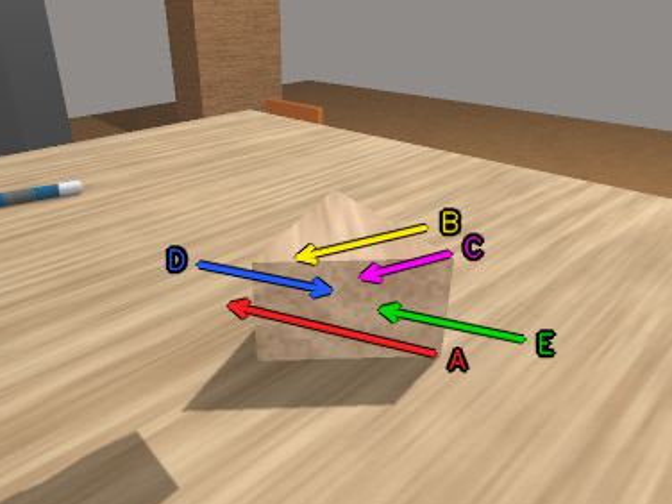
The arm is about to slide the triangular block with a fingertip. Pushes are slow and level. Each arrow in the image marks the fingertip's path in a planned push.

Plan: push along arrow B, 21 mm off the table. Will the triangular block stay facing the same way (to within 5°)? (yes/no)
no
